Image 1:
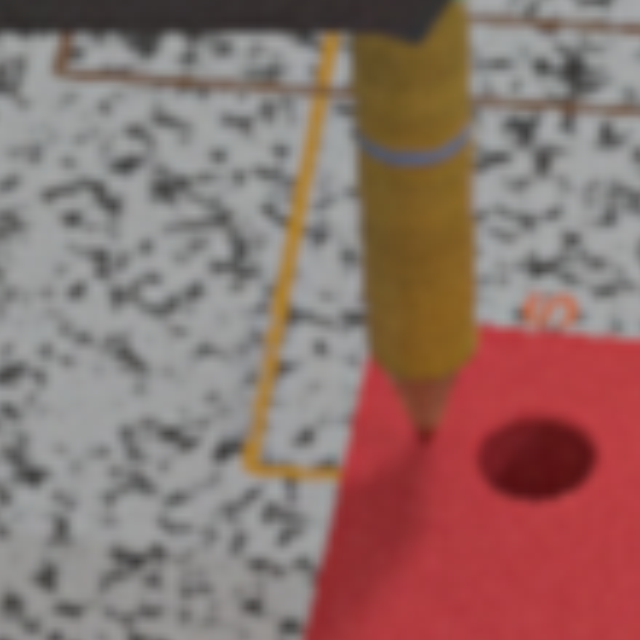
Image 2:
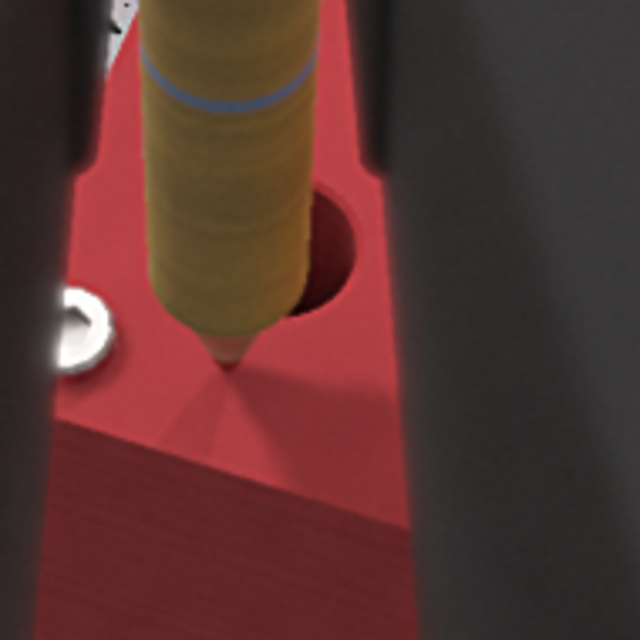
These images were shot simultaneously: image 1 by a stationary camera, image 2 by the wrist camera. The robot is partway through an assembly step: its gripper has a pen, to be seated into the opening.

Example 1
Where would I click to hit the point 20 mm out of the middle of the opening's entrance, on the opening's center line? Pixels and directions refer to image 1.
[534, 290]
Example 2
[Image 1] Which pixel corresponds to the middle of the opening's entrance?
[534, 455]
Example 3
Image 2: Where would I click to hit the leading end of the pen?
[227, 365]
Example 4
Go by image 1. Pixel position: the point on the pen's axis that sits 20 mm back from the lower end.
[419, 285]
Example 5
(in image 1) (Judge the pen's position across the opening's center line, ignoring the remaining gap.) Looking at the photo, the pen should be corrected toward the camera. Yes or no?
Yes
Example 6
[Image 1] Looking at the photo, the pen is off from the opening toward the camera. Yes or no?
No
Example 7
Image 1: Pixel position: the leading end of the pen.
[426, 442]
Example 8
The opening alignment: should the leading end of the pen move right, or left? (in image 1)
Right
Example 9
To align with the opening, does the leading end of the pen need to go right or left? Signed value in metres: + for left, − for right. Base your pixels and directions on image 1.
-0.0098
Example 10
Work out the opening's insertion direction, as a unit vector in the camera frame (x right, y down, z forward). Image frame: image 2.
[0.07, 0.66, 0.75]
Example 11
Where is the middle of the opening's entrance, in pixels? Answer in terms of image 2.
[278, 245]
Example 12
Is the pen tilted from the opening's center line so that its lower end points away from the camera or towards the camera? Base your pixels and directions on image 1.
Away
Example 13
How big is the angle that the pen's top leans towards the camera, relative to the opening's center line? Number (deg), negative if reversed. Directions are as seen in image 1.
3
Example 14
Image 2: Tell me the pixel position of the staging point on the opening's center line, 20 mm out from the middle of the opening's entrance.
[266, 81]
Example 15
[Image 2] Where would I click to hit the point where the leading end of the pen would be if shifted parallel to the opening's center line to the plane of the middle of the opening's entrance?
[227, 367]
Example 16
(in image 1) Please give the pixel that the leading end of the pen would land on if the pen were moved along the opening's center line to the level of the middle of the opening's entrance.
[426, 443]
